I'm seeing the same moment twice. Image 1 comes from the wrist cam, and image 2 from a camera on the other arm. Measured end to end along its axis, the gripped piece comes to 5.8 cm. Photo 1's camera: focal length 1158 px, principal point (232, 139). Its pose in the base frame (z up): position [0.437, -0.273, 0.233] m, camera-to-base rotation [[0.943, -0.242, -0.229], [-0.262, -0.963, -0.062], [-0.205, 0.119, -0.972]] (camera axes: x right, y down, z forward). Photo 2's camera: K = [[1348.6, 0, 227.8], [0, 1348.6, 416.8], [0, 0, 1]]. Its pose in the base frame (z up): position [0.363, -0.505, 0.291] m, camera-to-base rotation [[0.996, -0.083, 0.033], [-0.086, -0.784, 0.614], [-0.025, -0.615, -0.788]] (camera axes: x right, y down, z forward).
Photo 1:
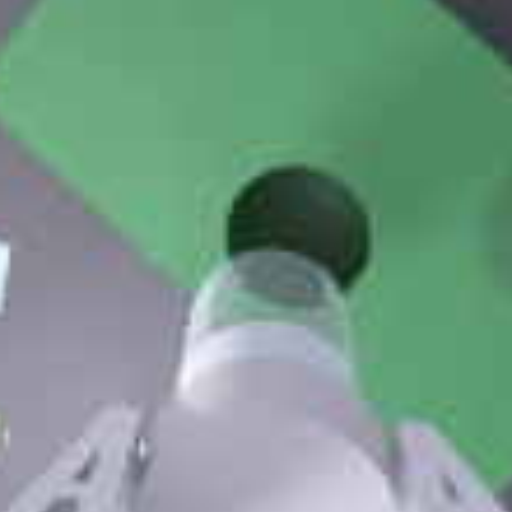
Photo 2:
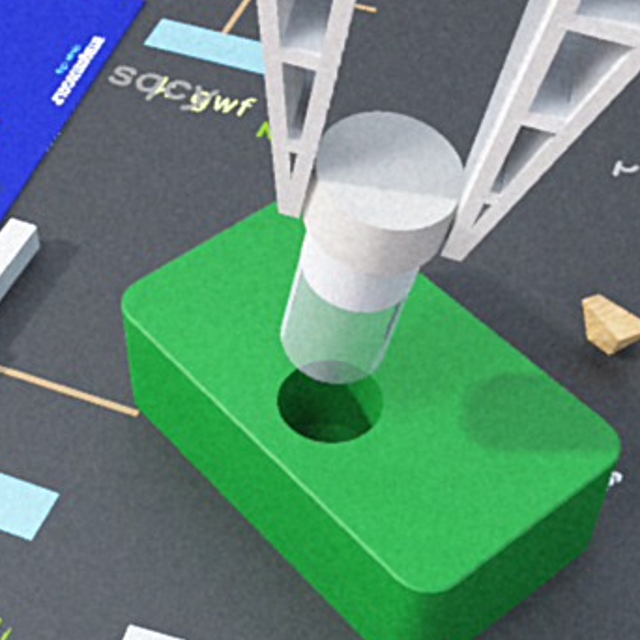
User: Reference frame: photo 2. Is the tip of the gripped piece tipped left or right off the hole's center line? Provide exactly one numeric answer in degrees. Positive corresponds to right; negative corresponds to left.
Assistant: -9
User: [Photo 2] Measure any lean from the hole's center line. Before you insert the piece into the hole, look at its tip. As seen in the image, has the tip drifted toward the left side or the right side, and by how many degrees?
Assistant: The left side, 9 degrees
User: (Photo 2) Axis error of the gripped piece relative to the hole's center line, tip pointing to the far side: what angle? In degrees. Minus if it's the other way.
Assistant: 7
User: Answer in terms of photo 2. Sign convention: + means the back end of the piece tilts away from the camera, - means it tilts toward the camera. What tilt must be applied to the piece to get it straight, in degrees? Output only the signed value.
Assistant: +7
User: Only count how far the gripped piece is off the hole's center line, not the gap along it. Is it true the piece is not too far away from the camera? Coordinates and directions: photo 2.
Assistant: Yes
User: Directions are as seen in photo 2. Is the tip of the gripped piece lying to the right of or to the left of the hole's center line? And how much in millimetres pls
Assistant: Left, 0.2 mm
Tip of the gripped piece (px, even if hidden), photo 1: (270, 320)
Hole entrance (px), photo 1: (297, 238)
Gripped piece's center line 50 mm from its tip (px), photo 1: (265, 498)
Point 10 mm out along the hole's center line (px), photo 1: (287, 250)
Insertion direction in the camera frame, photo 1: [0.21, -0.12, 0.97]
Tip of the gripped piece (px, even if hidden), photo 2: (332, 340)
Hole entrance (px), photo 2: (330, 400)
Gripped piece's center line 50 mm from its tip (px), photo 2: (380, 196)
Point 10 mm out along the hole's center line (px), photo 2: (331, 374)
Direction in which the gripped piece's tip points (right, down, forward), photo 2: [-0.12, 0.49, 0.86]
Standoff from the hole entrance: 29.3 mm
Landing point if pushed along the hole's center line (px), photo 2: (328, 422)
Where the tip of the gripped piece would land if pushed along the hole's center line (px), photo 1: (299, 275)
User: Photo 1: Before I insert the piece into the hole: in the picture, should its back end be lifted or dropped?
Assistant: Lifted
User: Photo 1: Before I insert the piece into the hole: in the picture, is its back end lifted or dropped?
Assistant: Dropped
